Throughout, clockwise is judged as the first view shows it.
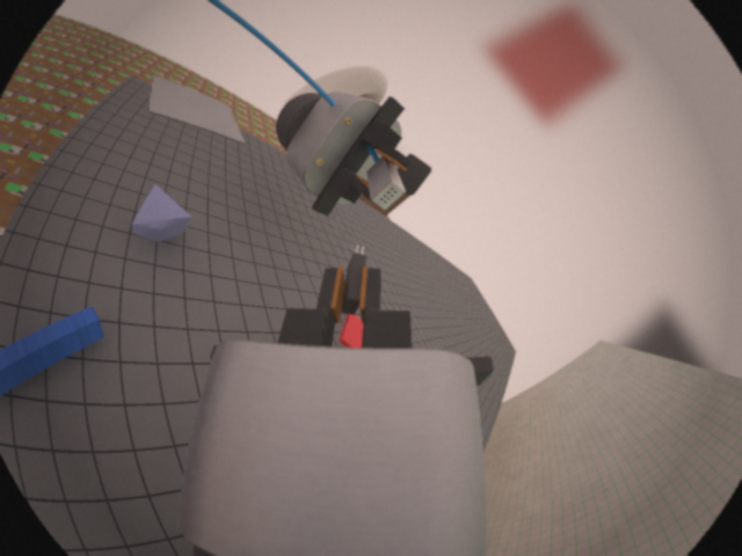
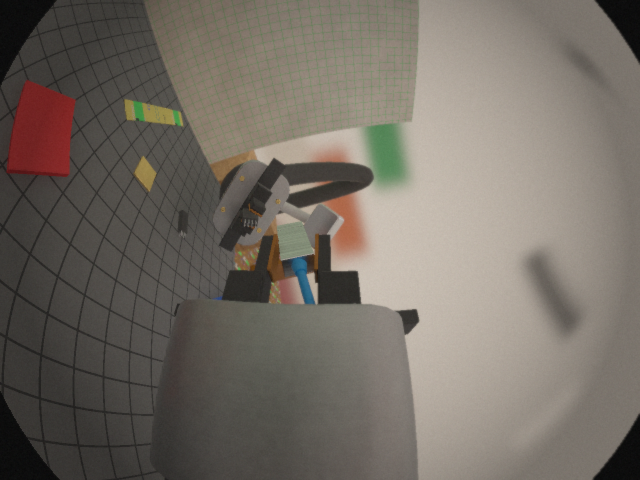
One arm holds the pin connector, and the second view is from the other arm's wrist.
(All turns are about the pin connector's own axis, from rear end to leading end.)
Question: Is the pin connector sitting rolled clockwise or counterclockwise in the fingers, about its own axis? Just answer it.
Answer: clockwise

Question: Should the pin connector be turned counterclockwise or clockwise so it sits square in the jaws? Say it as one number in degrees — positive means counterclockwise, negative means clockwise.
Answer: 23
